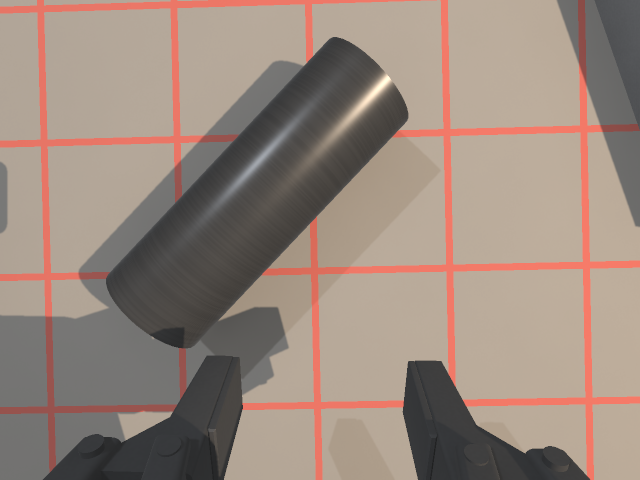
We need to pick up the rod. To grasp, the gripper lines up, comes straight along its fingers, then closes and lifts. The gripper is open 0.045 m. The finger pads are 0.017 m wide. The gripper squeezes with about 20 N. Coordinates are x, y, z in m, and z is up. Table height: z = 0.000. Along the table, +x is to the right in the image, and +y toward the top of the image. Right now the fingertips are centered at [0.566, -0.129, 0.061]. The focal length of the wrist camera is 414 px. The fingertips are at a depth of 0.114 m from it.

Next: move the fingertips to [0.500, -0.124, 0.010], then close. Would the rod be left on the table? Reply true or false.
true

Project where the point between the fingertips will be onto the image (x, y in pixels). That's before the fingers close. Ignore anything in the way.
[158, 324]

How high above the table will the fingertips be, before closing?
0.010 m
